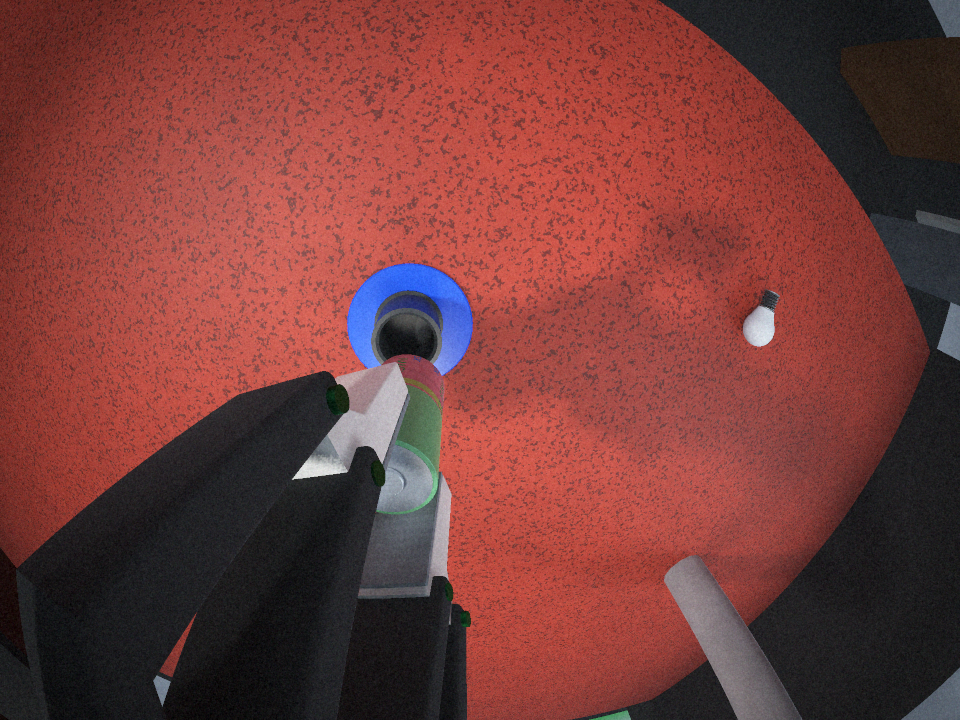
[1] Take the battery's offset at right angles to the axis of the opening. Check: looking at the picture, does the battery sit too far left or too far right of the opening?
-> Too far right
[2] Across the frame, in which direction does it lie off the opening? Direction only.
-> right
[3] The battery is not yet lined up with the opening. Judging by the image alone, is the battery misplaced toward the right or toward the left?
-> Toward the right
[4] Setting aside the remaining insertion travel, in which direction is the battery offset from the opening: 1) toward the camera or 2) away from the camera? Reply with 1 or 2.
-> 2
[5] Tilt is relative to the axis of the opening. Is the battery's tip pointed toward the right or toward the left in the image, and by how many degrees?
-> Toward the right, 5.3°
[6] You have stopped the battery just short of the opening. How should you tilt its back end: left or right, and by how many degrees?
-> Right, 5.3°
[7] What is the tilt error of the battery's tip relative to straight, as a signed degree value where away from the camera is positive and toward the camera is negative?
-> -2.3°
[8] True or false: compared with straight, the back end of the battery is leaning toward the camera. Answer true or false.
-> false
